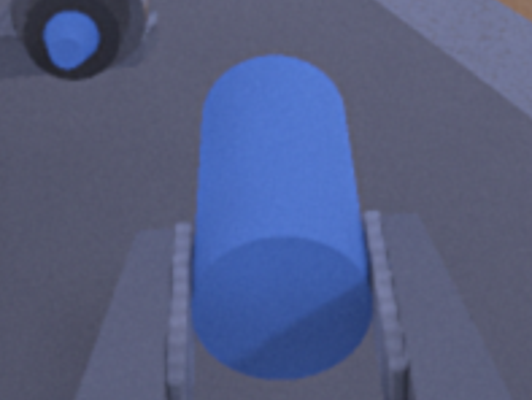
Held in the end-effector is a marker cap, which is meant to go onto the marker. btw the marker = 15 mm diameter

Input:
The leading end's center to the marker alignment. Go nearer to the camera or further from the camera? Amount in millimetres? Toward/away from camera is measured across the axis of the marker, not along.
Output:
nearer, 7 mm

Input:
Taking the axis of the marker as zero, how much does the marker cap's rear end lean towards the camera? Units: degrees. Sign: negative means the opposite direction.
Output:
-0.6

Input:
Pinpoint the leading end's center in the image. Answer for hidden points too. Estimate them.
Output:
(273, 119)

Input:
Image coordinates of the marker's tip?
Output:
(66, 53)

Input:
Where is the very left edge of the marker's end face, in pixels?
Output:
(49, 51)

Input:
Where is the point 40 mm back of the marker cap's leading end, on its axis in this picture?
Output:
(281, 296)

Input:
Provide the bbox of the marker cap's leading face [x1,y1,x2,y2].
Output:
[202, 54, 344, 179]

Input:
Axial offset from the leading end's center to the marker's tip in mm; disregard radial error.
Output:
0 mm

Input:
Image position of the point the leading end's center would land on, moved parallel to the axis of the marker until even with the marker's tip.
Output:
(273, 118)

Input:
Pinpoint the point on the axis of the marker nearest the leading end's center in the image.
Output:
(66, 54)
